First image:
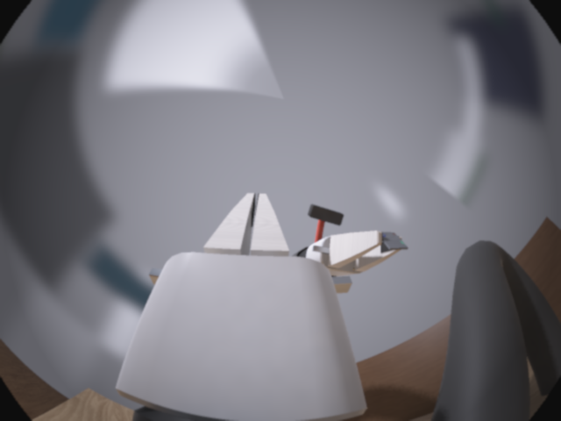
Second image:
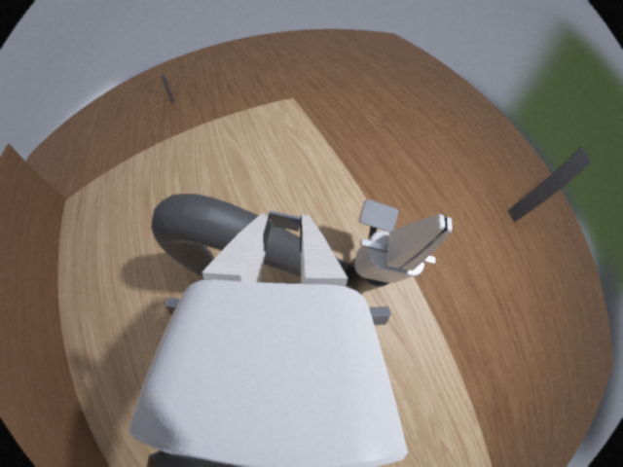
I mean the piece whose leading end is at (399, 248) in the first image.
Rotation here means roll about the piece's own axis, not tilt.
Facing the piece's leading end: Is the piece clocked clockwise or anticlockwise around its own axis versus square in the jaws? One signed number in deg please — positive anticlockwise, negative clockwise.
11
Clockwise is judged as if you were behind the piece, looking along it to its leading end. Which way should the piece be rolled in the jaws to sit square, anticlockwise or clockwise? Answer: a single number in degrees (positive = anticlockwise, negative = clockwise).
11
